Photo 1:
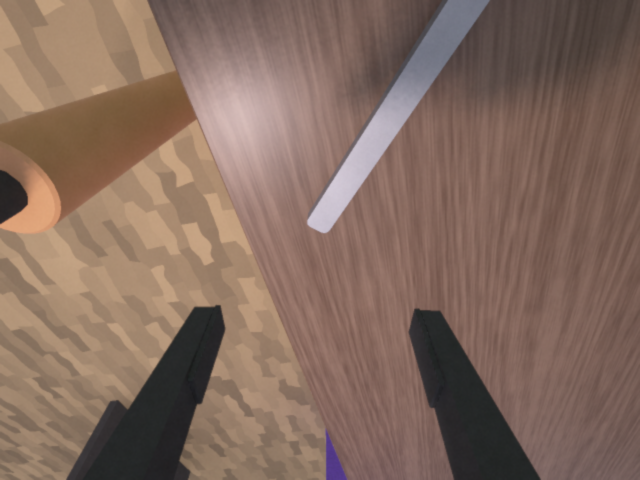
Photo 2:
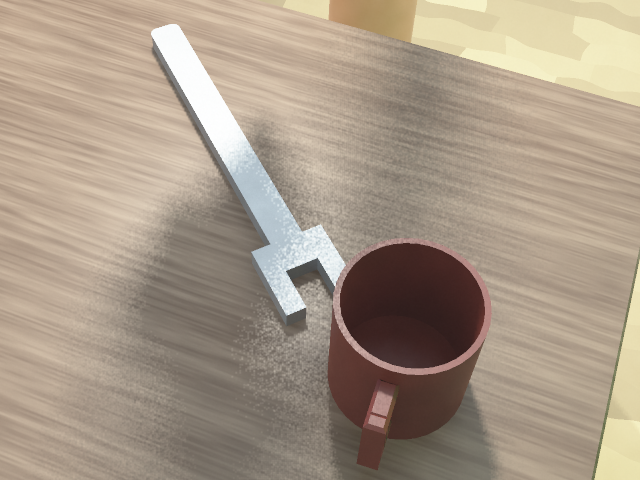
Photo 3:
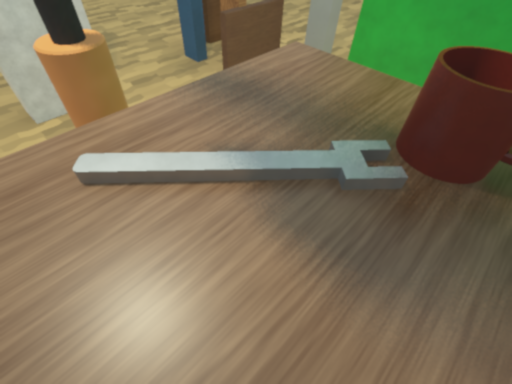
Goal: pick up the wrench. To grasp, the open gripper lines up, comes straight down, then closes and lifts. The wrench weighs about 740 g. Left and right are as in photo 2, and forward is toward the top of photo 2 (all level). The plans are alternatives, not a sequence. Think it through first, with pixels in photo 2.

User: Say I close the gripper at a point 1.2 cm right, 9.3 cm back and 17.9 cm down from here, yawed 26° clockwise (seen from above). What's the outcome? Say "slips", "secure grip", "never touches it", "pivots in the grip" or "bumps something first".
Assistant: Open fingertips: (198, 185) and (284, 149)
Their height above the table: 0.8 cm
Way in: clear.
The fingers overlap it by 0.6 cm from their tips.
Width at the pads: 2.2 cm
Once gripped, the pads press on it head-on.
Weight: about 740 g
Center of mass: (242, 167), 0.1 cm horizontally from the middle of where it's gripped
The pads can hold that.
Answer: secure grip

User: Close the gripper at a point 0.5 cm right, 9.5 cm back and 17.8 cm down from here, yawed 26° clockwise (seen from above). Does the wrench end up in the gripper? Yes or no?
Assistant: Open fingertips: (188, 188) and (274, 152)
Their height above the table: 0.8 cm
Way in: clear.
The fingers overlap it by 0.5 cm from their tips.
Width at the pads: 2.2 cm
Once gripped, the pads press on it head-on.
Weight: about 740 g
Center of mass: (242, 167), 0.0 cm horizontally from the middle of where it's gripped
The pads can hold that.
Answer: Yes

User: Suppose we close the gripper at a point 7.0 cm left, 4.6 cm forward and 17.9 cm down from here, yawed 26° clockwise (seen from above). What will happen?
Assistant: Open fingertips: (106, 42) and (185, 13)
Their height above the table: 0.7 cm
Way in: clear.
Between the pads: nothing. They close 0.5 cm to the side of it.
Answer: The fingers miss it, and close on air.

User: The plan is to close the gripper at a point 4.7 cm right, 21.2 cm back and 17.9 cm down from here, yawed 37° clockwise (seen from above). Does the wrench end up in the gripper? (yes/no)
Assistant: Open fingertips: (238, 332) and (341, 303)
Their height above the table: 0.8 cm
Way in: a finger hits the wrench at (341, 290).
Answer: no

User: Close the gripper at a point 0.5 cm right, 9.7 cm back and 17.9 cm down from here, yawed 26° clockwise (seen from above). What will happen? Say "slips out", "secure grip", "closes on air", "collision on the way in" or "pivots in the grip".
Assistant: Open fingertips: (187, 190) and (274, 154)
Their height above the table: 0.8 cm
Way in: clear.
The fingers overlap it by 0.6 cm from their tips.
Width at the pads: 2.2 cm
Once gripped, the pads press on it head-on.
Weight: about 740 g
Center of mass: (242, 167), 0.1 cm horizontally from the middle of where it's gripped
The pads can hold that.
Answer: secure grip
